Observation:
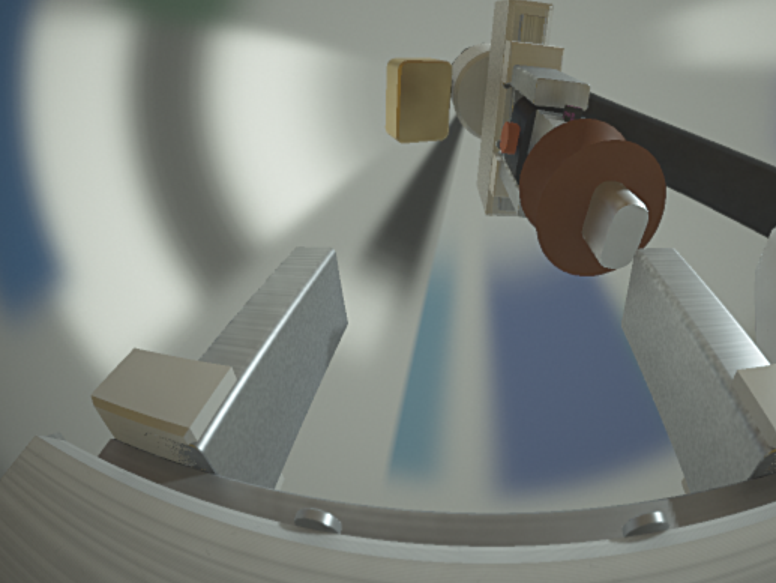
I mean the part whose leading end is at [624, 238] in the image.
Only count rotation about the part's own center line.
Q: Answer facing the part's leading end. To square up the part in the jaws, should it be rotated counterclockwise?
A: Yes
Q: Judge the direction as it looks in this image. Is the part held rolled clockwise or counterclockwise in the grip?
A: Clockwise
